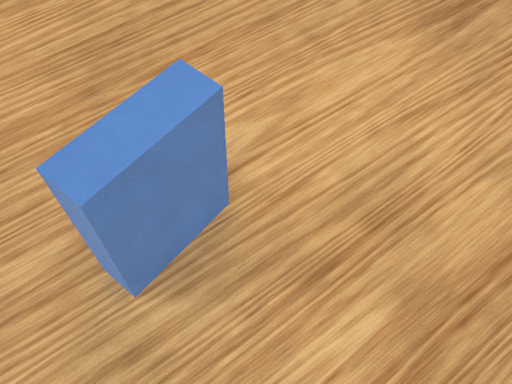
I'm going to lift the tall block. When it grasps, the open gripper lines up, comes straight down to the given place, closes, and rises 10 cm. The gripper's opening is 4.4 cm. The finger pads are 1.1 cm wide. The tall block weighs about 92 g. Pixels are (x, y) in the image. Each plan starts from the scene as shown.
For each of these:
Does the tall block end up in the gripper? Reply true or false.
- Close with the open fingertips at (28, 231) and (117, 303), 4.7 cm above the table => false
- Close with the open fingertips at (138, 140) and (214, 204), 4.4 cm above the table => true
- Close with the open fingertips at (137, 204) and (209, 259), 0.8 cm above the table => true
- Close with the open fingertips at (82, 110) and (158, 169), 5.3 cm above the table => false
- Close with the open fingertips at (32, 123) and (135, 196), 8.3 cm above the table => false
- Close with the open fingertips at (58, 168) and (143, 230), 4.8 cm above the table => true
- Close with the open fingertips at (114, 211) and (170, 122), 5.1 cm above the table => false
